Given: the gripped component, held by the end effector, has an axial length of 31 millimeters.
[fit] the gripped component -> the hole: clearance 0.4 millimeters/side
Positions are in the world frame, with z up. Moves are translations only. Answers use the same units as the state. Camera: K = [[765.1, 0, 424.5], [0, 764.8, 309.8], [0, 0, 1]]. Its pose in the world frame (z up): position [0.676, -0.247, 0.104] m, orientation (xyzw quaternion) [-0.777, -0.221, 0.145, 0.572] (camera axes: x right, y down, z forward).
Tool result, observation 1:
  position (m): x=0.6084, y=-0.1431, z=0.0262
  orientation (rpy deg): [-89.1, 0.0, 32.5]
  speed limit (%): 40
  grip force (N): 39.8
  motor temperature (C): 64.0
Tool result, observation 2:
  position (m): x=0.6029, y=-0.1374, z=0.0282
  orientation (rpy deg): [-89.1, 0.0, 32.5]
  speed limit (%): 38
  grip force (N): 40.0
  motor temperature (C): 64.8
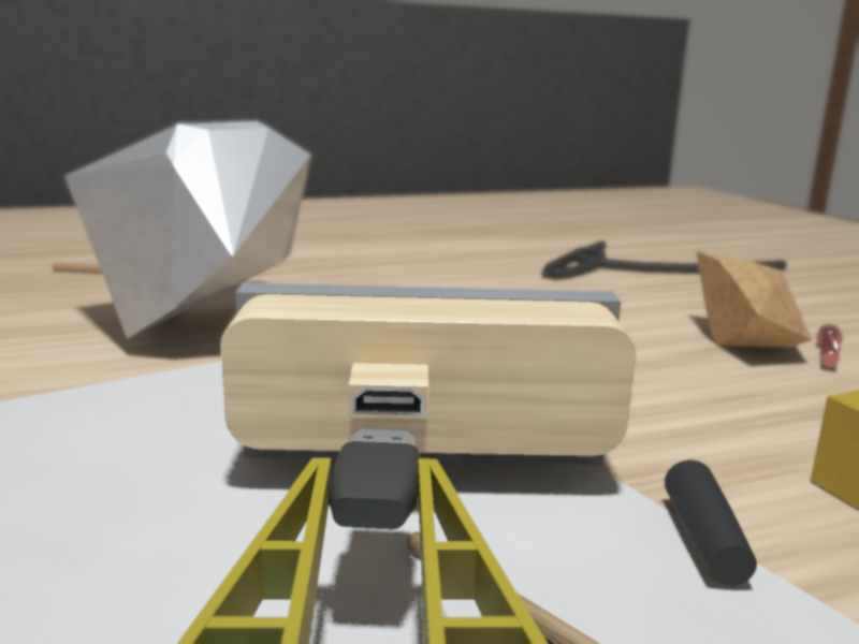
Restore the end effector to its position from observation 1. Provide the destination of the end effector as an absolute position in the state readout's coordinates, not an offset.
x=0.6084, y=-0.1431, z=0.0262
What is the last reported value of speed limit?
38%
